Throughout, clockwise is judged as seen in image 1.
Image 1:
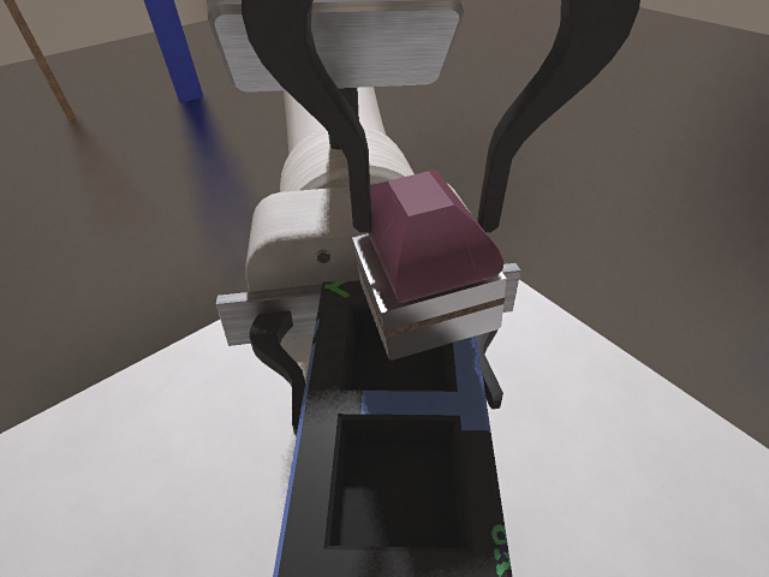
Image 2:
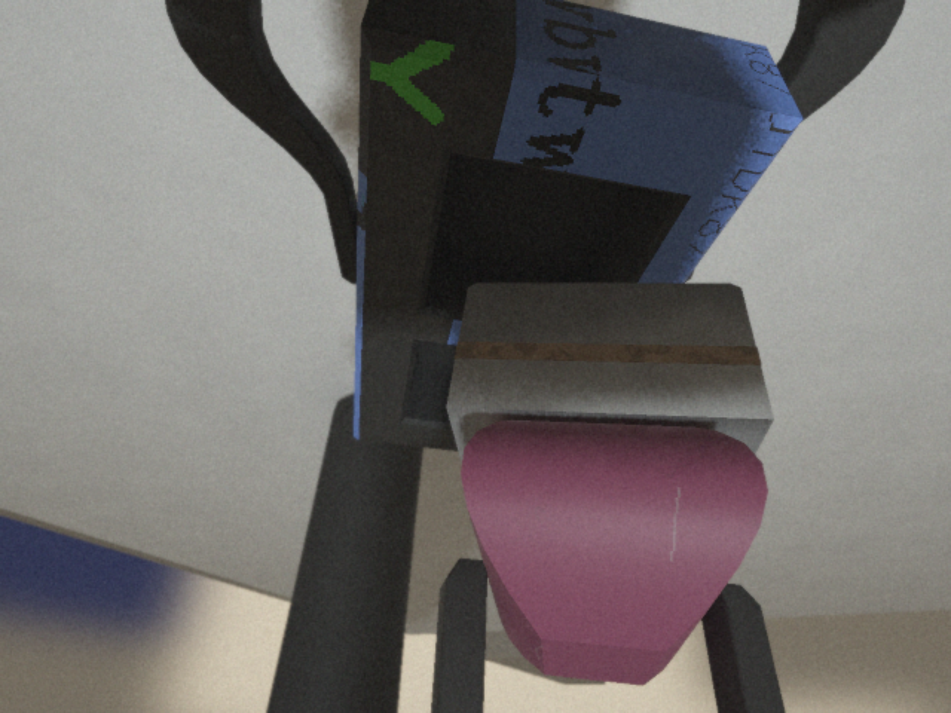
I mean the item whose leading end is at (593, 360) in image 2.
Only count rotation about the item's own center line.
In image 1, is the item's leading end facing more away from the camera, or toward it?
away
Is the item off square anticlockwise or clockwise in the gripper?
anticlockwise
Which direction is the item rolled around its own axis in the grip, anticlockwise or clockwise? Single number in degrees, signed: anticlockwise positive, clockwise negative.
+17
